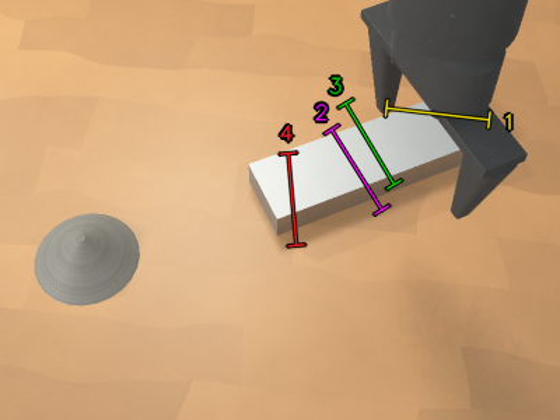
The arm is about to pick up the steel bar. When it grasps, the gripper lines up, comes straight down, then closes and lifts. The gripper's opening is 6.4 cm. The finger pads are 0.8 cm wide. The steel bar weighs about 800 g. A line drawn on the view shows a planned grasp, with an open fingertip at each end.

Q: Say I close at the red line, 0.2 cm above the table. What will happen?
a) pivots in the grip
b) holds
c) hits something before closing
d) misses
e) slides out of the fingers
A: a
